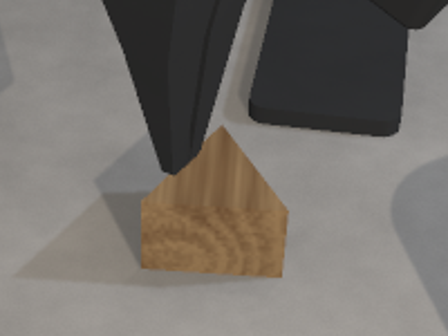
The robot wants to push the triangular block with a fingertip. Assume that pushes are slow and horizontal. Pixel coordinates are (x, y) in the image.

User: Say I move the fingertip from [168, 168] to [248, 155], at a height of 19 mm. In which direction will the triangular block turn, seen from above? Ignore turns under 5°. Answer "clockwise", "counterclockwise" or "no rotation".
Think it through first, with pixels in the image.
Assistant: In the image, it goes mostly right.
The center of mass is at [215, 211].
The push's line passes above the center of mass.
Pushing right, above the center of mass, turns it clockwise.
Answer: clockwise
